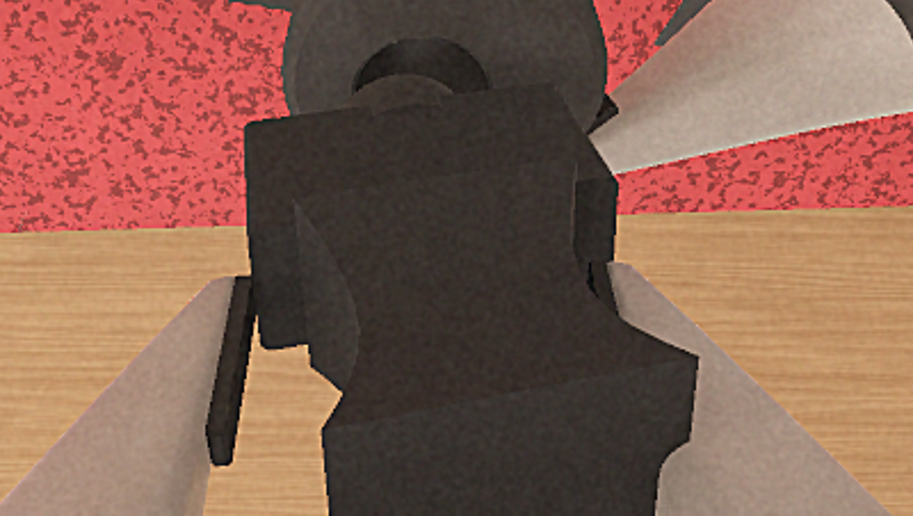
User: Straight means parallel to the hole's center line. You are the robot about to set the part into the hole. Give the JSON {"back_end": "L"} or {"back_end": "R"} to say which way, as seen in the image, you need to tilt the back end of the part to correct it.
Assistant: {"back_end": "L"}
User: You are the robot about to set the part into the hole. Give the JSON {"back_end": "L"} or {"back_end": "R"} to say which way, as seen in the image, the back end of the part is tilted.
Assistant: {"back_end": "R"}
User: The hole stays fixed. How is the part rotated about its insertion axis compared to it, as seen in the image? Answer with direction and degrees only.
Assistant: clockwise 32 degrees
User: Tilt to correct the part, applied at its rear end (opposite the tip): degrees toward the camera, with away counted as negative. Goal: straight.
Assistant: -7°
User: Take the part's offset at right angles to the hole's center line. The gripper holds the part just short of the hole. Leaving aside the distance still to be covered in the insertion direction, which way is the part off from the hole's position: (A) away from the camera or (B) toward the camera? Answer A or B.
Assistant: A
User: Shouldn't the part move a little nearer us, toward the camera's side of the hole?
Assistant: Yes
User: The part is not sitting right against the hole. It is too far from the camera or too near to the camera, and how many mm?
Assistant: Too far from the camera, by 1.5 mm.
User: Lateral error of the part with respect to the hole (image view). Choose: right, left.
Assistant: Left
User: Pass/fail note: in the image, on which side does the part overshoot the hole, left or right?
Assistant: Left
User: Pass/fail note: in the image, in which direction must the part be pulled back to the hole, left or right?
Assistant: Right
